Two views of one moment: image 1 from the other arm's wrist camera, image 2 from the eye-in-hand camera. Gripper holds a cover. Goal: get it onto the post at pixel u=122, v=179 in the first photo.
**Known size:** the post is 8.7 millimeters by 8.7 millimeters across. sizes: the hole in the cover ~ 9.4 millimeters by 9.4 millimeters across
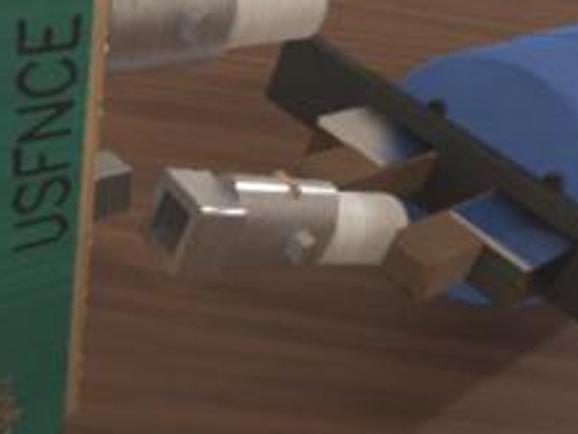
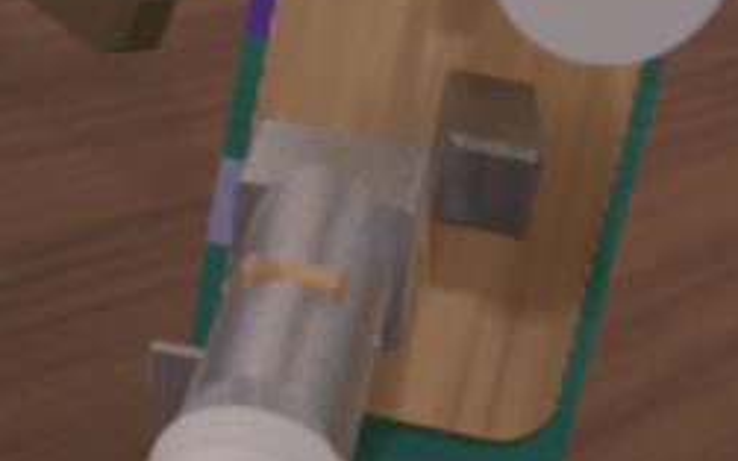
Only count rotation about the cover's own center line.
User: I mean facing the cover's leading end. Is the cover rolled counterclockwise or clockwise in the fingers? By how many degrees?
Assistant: Counterclockwise, 1.4°
